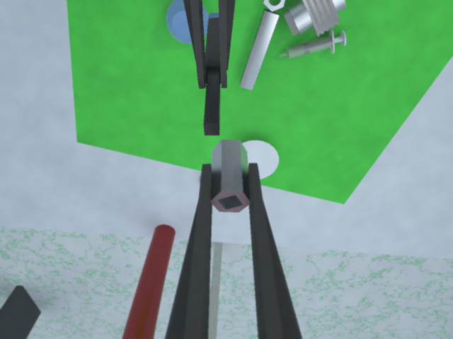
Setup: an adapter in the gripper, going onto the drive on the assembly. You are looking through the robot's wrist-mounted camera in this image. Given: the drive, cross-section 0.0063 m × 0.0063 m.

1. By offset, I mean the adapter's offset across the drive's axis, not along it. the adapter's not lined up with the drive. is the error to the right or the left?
to the right
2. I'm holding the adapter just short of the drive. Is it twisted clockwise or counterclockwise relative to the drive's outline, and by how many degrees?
Counterclockwise, 25 degrees.
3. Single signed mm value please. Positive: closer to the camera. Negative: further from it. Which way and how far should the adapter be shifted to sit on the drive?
5
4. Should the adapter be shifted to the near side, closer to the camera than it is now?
Yes
